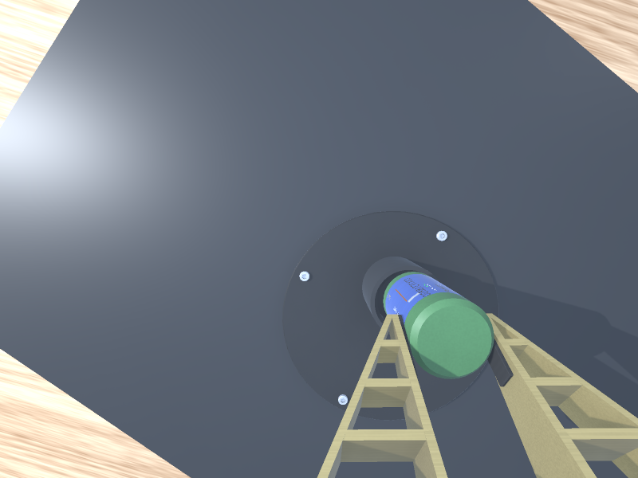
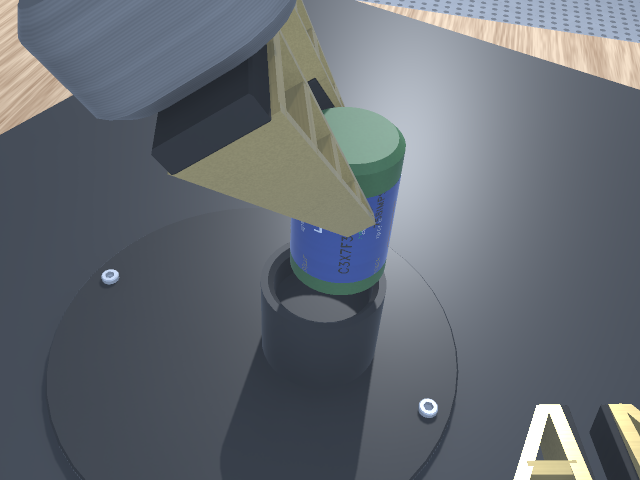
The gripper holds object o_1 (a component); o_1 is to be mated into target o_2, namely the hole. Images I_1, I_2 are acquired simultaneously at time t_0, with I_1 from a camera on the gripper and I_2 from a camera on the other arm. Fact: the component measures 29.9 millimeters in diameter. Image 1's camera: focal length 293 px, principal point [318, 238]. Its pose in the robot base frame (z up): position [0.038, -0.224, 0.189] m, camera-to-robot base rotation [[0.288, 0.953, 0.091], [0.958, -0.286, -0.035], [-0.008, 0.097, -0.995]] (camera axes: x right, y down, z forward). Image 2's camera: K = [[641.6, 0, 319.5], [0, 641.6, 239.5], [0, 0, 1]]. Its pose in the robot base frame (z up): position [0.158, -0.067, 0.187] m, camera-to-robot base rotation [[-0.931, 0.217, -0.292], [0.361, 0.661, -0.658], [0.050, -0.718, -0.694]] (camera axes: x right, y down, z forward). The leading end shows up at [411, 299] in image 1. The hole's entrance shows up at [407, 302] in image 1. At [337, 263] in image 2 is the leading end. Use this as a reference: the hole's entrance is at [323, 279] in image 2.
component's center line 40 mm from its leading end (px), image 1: [443, 331]
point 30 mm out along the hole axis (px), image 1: [427, 323]
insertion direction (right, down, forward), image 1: [0.01, -0.10, 1.00]
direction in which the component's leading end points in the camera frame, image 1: [0.01, -0.10, 1.00]
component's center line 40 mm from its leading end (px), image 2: [347, 161]
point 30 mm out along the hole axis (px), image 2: [329, 209]
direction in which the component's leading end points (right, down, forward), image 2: [-0.05, 0.72, 0.69]
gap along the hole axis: 6.9 mm
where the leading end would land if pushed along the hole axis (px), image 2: [335, 278]
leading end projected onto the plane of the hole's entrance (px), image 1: [407, 295]

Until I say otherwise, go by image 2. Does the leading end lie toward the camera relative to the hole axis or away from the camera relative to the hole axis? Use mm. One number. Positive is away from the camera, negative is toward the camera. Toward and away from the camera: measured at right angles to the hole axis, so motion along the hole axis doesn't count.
0.9

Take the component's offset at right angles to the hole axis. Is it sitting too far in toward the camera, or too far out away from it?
Too far out away from it

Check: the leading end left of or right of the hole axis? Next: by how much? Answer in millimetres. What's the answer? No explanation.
right, 3.8 mm

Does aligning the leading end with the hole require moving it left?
yes
